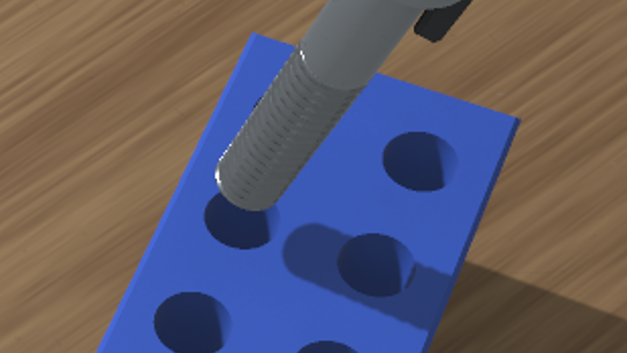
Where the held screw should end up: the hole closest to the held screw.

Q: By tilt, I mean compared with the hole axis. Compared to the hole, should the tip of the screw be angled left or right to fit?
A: Right.
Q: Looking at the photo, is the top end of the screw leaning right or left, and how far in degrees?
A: Right, 12°
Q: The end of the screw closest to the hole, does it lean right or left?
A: It leans left.
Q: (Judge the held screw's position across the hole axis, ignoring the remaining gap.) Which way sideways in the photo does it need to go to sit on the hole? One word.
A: right
